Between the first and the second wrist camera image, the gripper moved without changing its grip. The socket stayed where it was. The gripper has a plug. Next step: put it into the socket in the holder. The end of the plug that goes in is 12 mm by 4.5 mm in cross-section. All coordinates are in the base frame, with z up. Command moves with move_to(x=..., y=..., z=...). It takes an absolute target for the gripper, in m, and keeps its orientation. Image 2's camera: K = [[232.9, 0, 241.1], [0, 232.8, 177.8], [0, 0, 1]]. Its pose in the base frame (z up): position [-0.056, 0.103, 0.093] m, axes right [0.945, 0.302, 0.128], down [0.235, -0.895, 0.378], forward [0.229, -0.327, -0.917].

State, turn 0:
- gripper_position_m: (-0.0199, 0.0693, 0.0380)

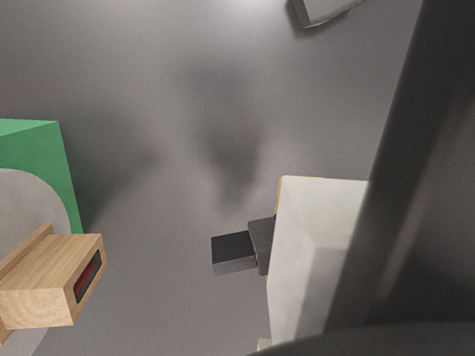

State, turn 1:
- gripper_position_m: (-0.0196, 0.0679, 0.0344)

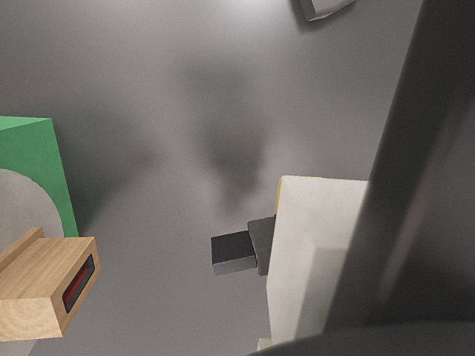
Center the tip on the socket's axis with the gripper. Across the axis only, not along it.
move_to(x=-0.0202, y=0.0703, z=0.0444)

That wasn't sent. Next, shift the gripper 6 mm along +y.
move_to(x=-0.0196, y=0.0739, z=0.0344)

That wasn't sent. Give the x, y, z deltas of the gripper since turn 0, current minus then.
(0.0003, -0.0014, -0.0036)
